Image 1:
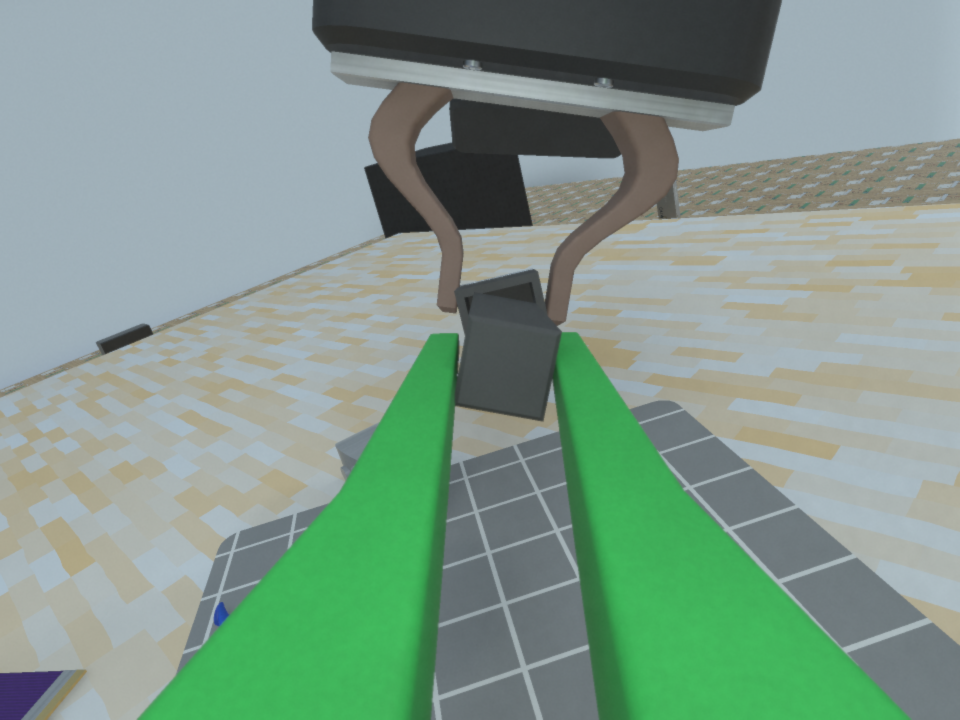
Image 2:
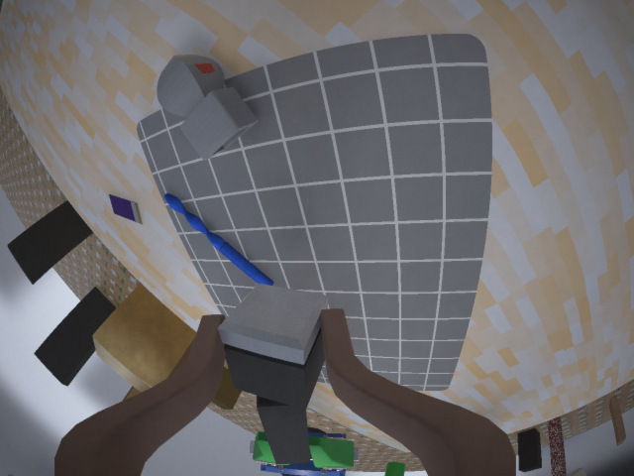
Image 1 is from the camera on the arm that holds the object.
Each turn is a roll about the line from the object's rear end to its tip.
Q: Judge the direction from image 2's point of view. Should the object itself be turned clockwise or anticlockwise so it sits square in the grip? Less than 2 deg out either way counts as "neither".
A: clockwise
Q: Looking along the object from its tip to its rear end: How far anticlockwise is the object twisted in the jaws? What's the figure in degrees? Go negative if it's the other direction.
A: 11
